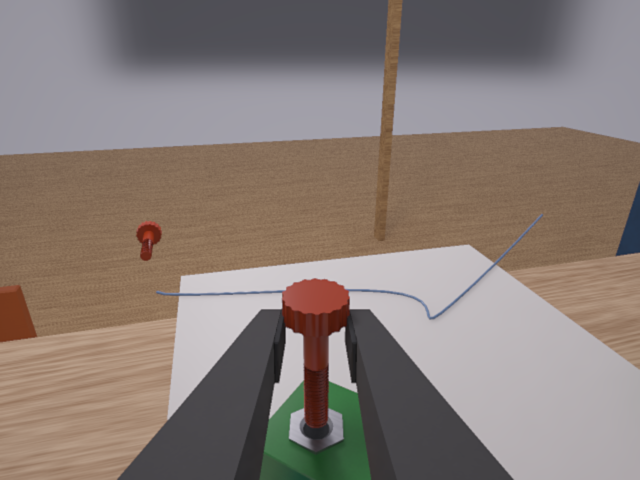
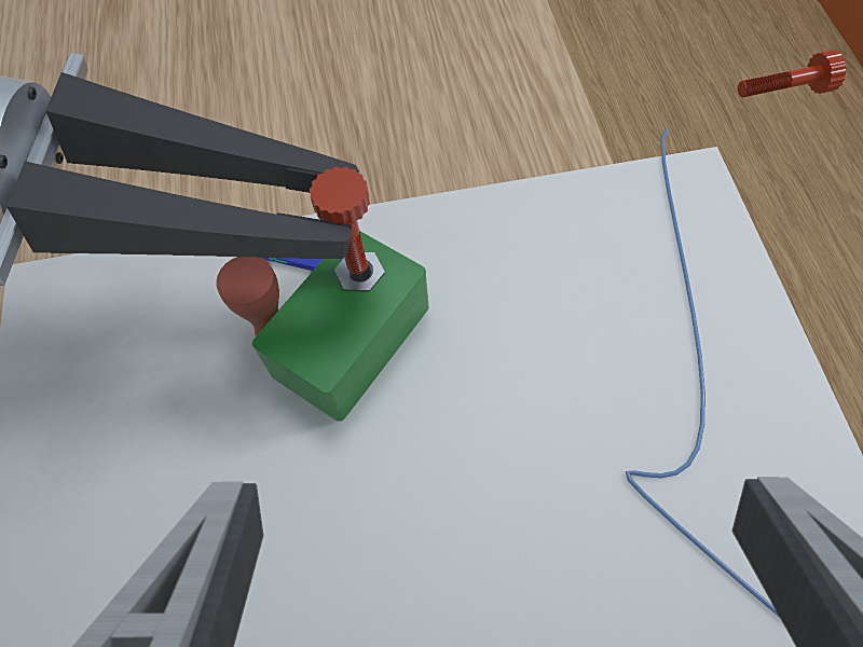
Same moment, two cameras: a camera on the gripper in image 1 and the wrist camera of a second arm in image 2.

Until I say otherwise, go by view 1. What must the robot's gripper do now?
It's lined up and straight, so guide it straight in.

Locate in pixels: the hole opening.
(316, 425)

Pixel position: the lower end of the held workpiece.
(316, 419)

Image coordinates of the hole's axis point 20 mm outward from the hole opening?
(316, 388)

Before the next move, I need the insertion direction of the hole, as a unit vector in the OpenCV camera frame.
[0.00, 0.91, 0.41]

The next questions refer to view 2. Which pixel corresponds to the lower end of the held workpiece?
(357, 265)

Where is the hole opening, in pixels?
(359, 270)

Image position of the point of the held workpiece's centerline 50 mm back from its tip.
(341, 202)

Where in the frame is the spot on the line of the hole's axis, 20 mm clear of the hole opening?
(353, 248)

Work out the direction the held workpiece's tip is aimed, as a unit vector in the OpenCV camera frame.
[0.04, 0.46, 0.89]

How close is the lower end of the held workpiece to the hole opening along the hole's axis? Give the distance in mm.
4.3 mm

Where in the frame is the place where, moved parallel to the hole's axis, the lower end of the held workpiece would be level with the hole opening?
(358, 270)

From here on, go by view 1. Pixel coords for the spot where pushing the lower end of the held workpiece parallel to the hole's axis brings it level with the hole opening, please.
(316, 426)
